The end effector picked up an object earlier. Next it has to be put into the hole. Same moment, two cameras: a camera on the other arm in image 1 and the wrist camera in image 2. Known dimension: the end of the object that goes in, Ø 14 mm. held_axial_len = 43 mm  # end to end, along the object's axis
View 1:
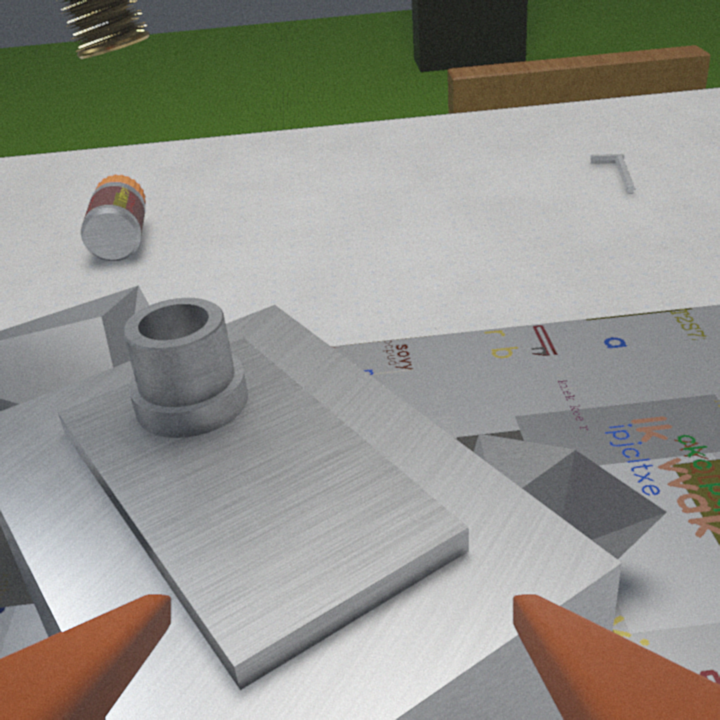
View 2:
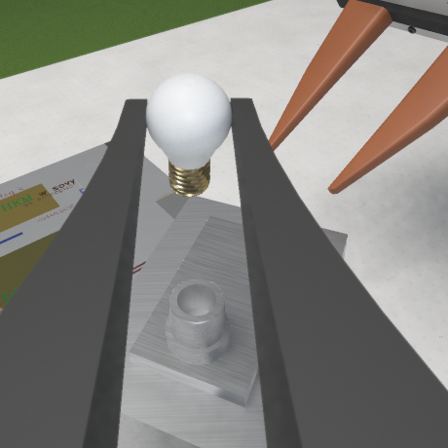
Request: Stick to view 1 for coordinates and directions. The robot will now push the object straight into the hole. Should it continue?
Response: No. Swing the object's top 9.0 deg right and 7.9 deg closer to the camera, pivoting on its bottom. Move the object 0.7 mm left and 0.6 mm closer to the camera. Then push it straight in.
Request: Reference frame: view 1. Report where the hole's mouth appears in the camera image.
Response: (173, 321)
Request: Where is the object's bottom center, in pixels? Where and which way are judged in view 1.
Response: (114, 47)
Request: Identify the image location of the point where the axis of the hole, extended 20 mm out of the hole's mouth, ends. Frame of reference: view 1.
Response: (154, 237)
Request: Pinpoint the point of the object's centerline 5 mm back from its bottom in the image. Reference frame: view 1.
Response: (103, 18)
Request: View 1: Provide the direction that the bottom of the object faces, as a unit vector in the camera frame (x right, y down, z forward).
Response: [0.26, 0.85, 0.46]
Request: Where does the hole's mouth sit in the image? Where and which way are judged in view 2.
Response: (196, 299)
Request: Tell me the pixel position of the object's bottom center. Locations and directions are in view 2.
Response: (189, 181)
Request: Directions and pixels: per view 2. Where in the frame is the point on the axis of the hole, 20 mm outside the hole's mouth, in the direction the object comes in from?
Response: (195, 262)
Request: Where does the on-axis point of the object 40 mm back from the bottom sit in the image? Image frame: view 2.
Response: (188, 90)
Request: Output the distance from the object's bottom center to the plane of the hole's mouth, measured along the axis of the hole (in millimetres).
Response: 57.4 mm
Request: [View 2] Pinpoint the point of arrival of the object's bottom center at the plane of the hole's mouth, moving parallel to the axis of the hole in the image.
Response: (194, 299)
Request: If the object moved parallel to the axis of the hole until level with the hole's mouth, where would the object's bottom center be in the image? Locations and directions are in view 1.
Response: (176, 319)
